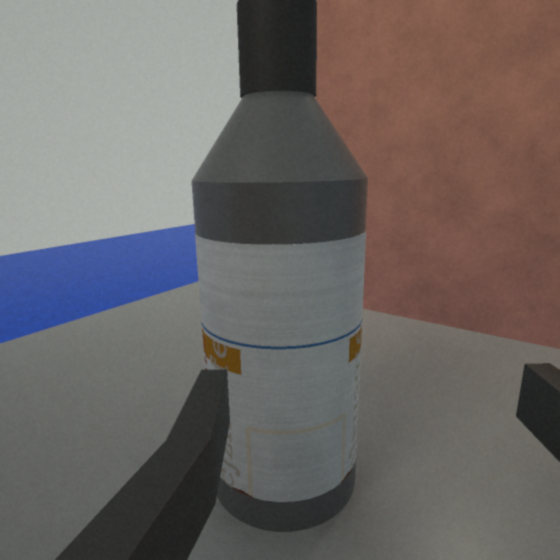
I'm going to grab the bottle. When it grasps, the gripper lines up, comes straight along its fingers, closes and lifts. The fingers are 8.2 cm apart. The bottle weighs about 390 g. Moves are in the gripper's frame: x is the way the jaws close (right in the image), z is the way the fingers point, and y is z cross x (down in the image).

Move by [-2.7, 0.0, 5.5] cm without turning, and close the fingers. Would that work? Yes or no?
Yes

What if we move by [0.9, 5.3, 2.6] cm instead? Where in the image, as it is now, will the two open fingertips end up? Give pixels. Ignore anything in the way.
[268, 482] and [484, 477]

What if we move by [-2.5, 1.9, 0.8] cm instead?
[154, 435] and [416, 430]
